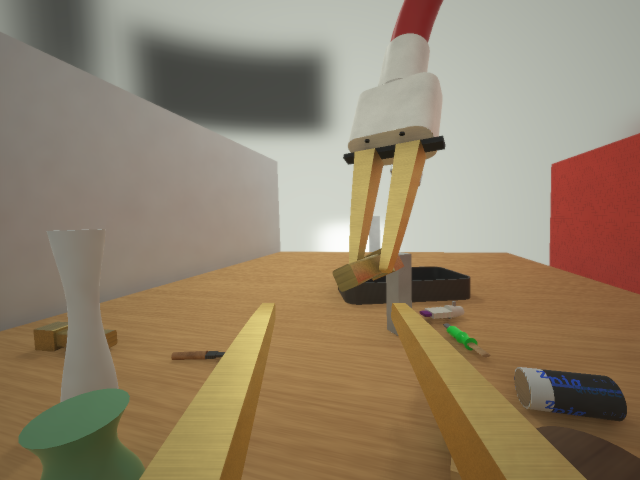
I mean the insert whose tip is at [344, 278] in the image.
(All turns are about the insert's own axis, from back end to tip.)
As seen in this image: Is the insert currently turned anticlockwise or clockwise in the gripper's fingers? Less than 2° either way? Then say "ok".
anticlockwise
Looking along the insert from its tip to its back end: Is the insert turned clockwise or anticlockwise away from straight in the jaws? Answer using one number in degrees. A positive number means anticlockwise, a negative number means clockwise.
27
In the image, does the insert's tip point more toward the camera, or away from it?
toward
